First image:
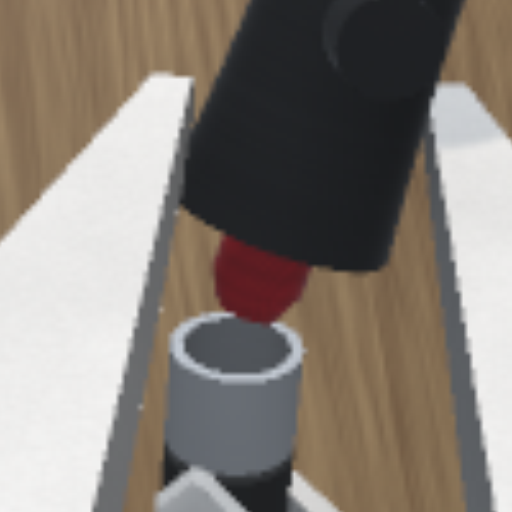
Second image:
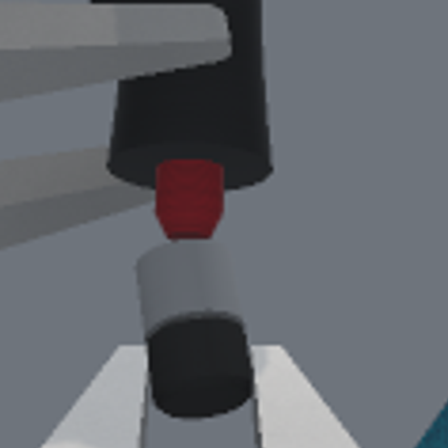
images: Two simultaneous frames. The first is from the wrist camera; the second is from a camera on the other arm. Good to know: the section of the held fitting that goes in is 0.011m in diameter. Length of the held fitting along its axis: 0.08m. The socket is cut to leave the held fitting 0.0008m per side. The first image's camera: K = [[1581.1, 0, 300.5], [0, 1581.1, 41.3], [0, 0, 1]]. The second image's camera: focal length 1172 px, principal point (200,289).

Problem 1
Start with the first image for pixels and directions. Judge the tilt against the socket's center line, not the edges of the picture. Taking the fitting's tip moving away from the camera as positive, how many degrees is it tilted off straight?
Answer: -10°
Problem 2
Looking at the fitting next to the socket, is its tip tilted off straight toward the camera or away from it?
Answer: Its tip is tilted off toward the camera.
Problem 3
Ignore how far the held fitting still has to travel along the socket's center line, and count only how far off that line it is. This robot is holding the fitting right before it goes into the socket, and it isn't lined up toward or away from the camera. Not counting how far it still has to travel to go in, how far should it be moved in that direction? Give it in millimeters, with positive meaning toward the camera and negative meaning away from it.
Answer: +1.3 mm
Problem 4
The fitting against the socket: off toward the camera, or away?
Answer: away
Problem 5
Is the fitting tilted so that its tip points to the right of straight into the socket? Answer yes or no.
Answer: no
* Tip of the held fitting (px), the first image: (246,309)
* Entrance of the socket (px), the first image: (237,345)
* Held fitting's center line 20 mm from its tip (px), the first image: (303,150)
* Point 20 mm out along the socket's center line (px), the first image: (249,189)
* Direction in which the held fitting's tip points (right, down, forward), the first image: [-0.33, 0.93, 0.16]
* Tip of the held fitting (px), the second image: (188,237)
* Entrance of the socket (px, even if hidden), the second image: (183,263)
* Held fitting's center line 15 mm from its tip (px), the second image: (190,147)
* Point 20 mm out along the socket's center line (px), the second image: (167,157)
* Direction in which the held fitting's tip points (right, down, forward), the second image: [-0.02, 0.98, -0.20]
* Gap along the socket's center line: 4.1 mm
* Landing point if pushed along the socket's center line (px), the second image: (191,259)
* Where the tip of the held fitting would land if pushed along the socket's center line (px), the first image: (243,340)
